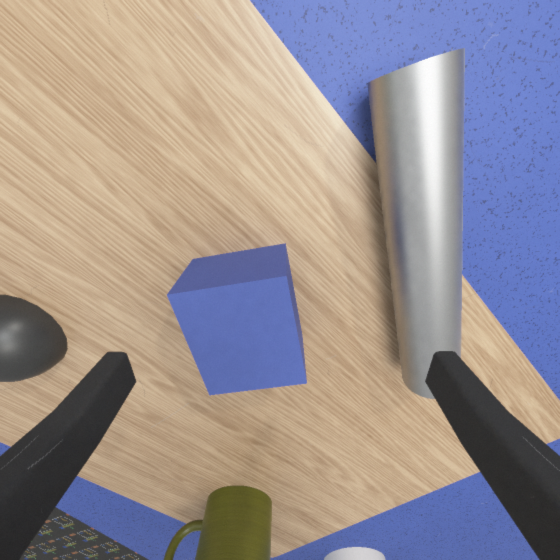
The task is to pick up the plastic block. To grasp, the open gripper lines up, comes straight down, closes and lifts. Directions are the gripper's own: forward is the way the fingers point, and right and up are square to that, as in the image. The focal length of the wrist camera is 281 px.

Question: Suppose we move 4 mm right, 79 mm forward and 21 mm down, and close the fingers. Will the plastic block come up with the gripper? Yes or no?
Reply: No

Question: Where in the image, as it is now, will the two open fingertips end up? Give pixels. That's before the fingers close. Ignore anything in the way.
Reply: (204, 301) and (370, 301)
